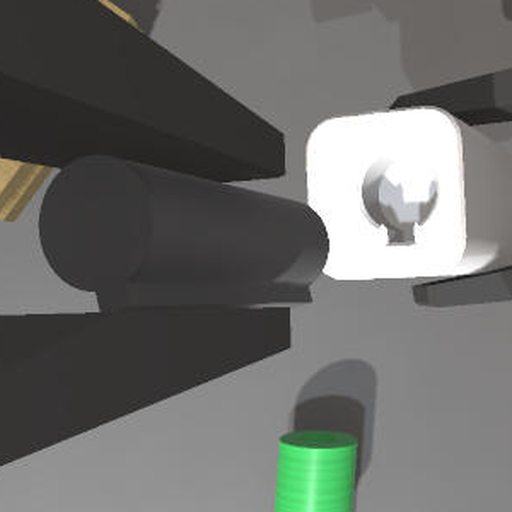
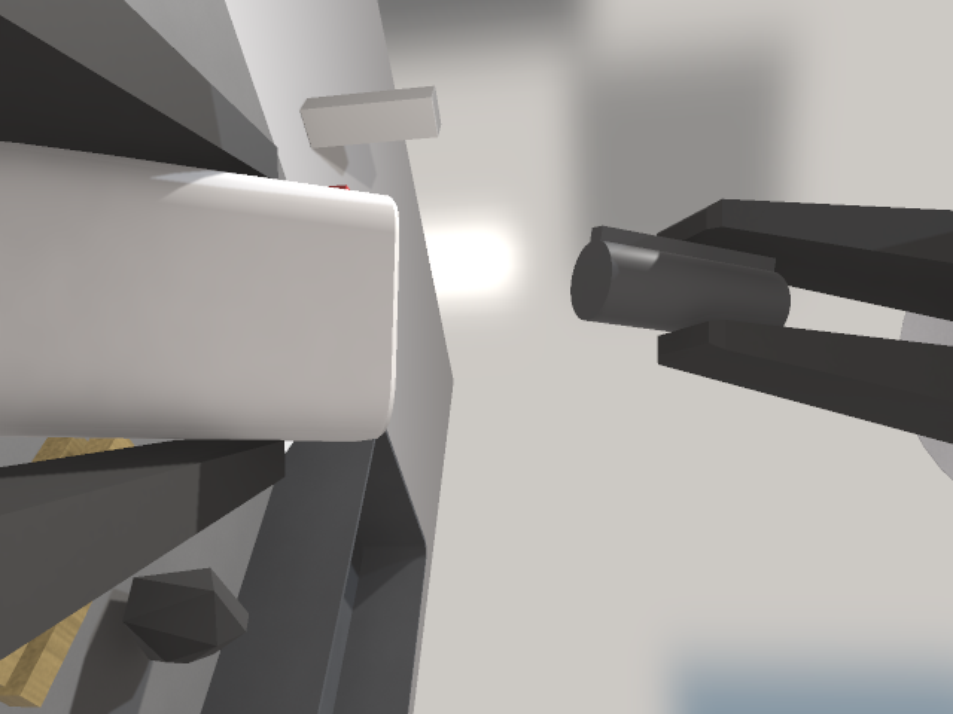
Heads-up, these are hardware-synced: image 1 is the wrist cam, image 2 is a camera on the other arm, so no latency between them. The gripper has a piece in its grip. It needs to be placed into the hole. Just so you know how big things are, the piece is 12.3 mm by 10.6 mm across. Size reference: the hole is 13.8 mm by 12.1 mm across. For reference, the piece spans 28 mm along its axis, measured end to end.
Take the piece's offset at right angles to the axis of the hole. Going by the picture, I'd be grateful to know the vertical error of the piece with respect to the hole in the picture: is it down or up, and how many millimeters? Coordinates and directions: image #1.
Down, 9 mm

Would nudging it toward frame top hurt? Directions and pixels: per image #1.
No

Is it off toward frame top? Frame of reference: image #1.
No

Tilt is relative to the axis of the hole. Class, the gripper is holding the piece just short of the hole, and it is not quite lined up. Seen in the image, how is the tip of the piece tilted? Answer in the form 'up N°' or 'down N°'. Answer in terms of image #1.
down 2°

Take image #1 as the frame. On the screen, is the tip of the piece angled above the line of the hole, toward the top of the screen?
No

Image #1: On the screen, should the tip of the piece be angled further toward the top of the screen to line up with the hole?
Yes

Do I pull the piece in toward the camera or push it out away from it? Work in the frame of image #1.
Pull it in toward the camera, 1 mm.

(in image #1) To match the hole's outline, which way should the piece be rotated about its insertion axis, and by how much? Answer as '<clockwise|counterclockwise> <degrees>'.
clockwise 14

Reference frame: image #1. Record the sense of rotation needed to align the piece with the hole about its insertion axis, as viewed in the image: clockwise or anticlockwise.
clockwise

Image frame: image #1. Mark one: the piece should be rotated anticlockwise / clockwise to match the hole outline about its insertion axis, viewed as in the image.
clockwise
